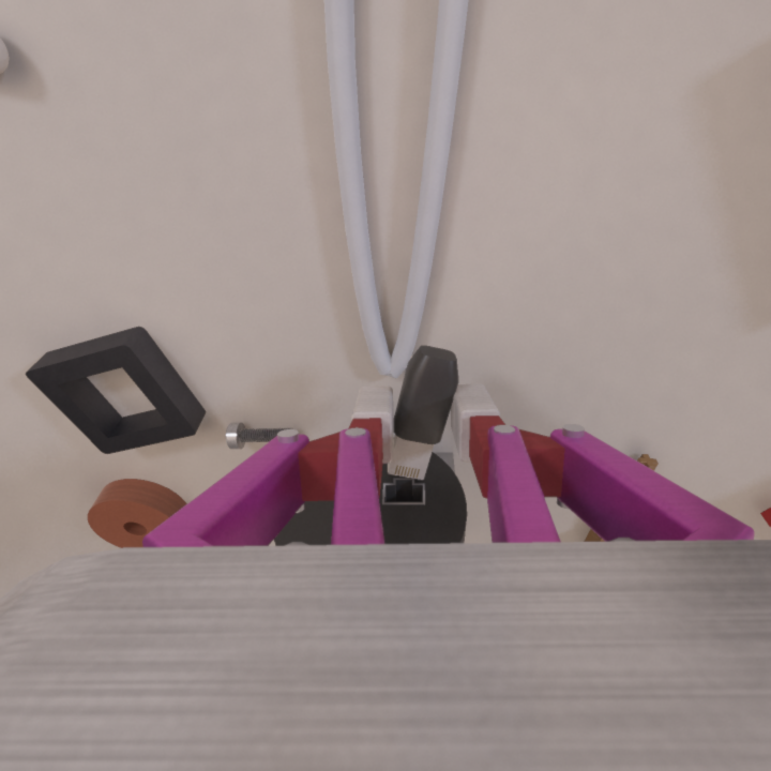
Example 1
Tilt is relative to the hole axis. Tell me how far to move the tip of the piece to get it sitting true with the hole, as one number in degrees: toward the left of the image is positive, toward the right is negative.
-15°
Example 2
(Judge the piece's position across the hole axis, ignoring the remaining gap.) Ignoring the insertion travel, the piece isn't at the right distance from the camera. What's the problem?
It's too far from the camera.
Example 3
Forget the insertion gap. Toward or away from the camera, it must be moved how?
Toward the camera
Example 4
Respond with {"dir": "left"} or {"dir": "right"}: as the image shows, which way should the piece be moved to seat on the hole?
{"dir": "left"}
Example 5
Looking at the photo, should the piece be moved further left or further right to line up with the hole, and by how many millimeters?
Further left, 0.6 mm
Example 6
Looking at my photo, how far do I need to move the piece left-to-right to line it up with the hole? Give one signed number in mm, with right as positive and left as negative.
-0.6 mm
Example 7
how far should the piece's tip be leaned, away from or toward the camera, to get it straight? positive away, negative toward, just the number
+15°
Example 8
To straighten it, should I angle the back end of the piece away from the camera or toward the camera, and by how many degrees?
Toward the camera, 15 degrees
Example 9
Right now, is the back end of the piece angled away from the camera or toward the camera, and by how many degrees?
Away from the camera, 15 degrees
